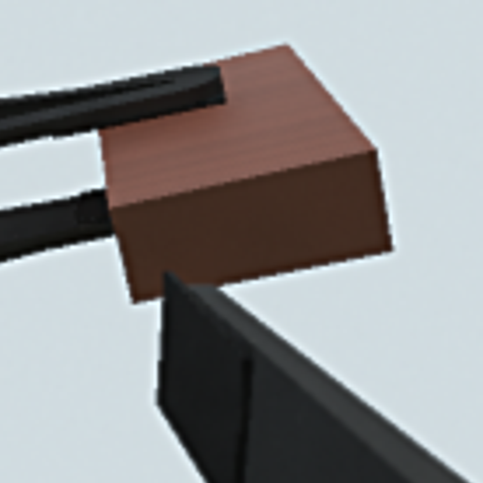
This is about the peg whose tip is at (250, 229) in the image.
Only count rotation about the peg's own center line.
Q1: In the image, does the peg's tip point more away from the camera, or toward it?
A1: Toward
